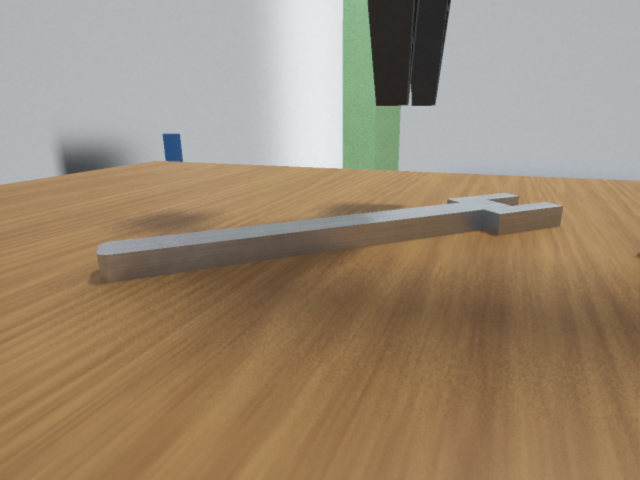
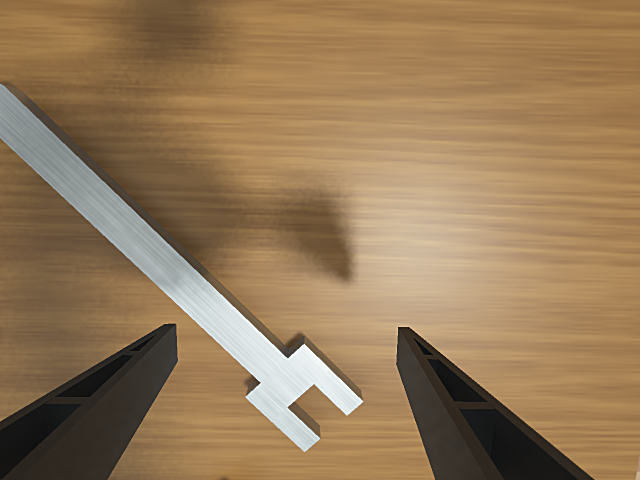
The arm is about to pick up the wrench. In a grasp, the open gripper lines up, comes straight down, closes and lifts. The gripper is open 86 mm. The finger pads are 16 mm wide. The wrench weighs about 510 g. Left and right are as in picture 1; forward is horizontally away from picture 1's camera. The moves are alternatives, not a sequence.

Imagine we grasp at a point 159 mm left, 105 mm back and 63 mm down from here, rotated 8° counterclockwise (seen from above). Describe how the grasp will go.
A finger catches its edge, and pushes it aside.

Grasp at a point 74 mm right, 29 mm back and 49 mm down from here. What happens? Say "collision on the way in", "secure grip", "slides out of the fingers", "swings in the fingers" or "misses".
misses

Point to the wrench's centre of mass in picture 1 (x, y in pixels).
(375, 227)

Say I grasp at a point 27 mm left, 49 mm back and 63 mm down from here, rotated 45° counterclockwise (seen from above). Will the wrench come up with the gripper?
Yes

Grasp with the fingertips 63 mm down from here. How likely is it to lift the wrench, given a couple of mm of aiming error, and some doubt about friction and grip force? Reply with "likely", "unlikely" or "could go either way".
unlikely

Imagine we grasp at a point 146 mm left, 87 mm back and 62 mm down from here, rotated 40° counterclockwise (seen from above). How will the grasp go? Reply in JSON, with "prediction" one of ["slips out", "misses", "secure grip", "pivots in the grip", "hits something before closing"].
{"prediction": "pivots in the grip"}

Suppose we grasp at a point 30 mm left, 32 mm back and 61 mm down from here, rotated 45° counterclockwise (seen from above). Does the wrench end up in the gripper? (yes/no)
yes

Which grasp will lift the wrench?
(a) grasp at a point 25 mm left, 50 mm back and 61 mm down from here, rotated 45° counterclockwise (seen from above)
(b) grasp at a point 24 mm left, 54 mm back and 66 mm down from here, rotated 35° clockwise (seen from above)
(a)

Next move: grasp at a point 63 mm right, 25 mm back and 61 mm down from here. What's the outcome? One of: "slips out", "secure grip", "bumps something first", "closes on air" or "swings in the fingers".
swings in the fingers

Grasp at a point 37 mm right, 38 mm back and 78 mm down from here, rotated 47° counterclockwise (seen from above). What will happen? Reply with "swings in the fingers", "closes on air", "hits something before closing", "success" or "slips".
hits something before closing
